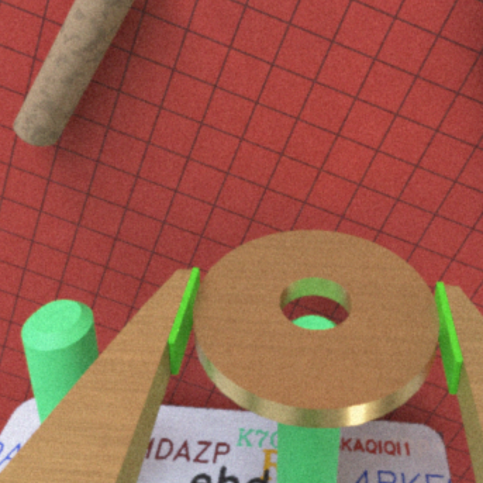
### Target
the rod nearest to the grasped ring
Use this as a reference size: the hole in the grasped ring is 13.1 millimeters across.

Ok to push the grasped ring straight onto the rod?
Yes. It's lined up and straight, so guide it straight on.
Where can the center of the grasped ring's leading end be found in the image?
x=314, y=320
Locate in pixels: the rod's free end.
x=312, y=332
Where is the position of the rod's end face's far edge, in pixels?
x=313, y=315
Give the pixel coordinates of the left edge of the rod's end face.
x=289, y=331
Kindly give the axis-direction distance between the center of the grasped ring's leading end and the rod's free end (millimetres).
3.0
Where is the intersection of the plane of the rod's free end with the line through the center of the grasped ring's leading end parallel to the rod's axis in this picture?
x=314, y=332
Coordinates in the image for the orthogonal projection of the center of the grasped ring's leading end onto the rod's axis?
x=313, y=320
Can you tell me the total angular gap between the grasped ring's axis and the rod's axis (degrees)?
0
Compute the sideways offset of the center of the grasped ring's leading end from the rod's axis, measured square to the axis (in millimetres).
0.2
